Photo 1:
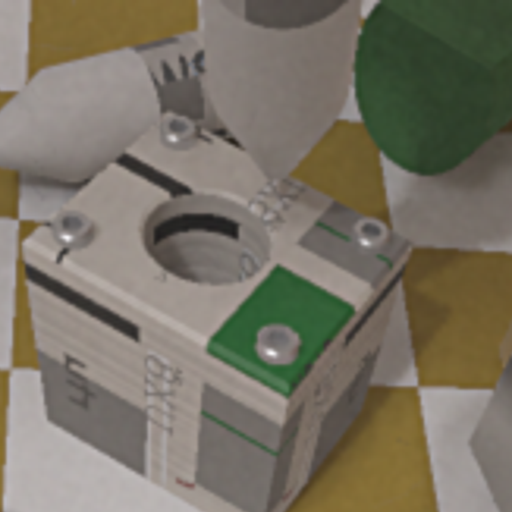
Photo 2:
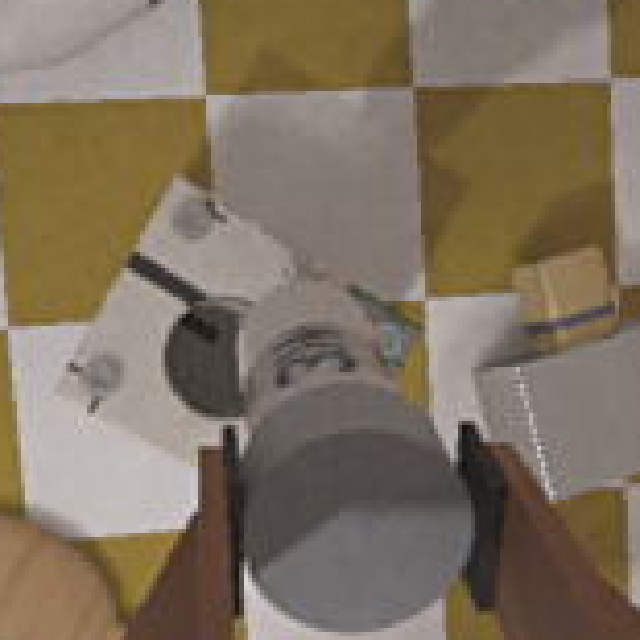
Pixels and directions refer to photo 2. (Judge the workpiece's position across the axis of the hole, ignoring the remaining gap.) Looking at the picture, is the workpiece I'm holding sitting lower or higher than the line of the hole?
higher
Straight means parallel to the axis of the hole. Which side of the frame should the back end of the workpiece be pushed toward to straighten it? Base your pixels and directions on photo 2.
Right
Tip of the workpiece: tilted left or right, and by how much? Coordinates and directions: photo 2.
Right by 6°
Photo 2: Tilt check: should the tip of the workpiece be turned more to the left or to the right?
left
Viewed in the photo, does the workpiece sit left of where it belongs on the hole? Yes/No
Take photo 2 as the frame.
No
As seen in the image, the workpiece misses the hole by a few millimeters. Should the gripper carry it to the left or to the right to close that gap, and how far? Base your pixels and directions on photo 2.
To the left, 10 mm
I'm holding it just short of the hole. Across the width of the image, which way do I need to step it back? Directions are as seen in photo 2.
To the left.
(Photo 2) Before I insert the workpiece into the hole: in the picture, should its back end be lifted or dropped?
Lifted
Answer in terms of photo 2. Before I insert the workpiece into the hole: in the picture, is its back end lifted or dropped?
Dropped
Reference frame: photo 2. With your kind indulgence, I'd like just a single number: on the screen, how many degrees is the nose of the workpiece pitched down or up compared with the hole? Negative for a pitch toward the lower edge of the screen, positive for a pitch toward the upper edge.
+22°
